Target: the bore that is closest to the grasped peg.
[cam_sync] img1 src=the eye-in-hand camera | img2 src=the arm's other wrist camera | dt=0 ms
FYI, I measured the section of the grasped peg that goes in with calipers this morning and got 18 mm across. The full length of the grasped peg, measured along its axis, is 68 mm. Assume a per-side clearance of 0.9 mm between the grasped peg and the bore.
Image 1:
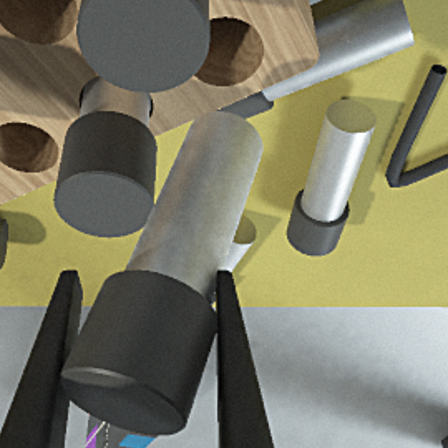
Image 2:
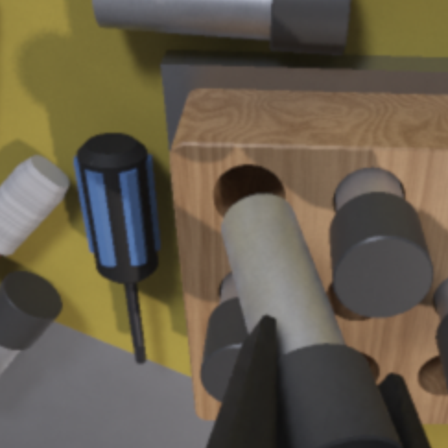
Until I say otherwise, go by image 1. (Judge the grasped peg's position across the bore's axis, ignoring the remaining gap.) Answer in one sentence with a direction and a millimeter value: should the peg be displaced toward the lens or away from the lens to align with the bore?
It should be displaced 7.1 mm toward the lens.
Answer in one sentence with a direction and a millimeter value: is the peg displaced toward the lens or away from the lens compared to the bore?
It is displaced 7.1 mm away from the lens.
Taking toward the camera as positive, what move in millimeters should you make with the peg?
7.1 mm
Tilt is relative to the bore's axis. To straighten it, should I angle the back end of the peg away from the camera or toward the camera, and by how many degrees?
Away from the camera, 1.6 degrees
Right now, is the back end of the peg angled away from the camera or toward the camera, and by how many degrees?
Toward the camera, 1.6 degrees
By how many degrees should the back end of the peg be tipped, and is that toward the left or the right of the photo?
16.5°, toward the right.
